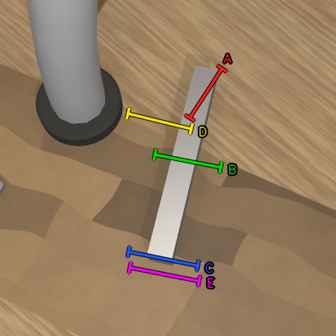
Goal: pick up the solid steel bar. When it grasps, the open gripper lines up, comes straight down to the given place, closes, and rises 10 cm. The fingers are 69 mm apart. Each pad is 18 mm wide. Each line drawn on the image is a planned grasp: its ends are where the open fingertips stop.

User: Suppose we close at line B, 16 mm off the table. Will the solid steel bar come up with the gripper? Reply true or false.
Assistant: true
